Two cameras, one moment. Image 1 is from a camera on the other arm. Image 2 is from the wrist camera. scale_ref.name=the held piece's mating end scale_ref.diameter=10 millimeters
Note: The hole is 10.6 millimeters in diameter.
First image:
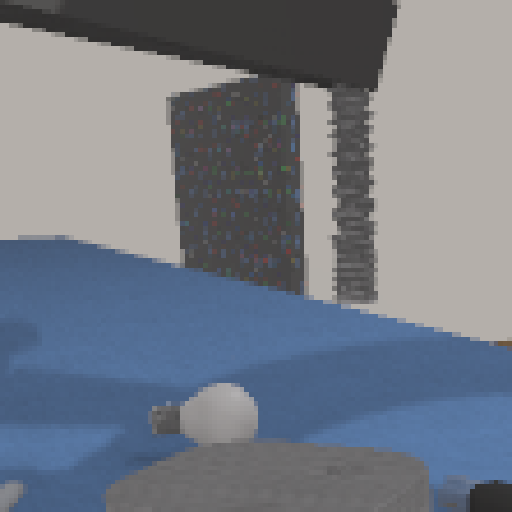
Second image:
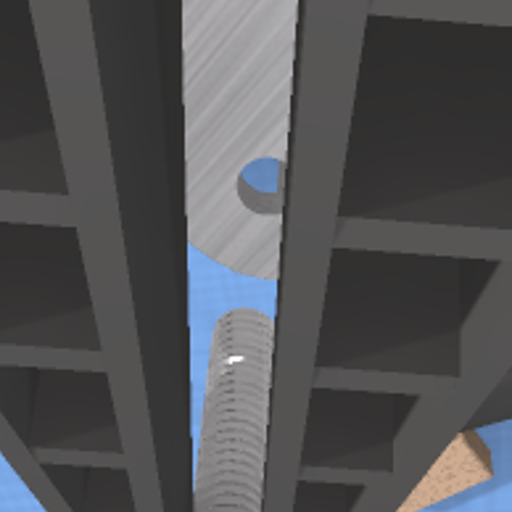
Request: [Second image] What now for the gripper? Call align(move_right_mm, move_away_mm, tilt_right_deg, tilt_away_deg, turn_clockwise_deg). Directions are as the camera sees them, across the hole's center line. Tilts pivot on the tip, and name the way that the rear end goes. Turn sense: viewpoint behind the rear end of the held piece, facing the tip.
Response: align(1.6, -2.5, 0, 0, 0)
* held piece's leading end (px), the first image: x=356, y=302
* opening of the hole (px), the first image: x=348, y=470
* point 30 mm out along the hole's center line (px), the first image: x=344, y=333
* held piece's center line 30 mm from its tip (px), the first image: x=351, y=145
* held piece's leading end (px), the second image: x=246, y=333
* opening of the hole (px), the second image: x=268, y=187
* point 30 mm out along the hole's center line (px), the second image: x=260, y=294
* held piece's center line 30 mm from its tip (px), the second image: x=232, y=475
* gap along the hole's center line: 0.0365 m
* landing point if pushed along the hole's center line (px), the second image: x=257, y=199
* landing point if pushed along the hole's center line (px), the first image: x=361, y=470
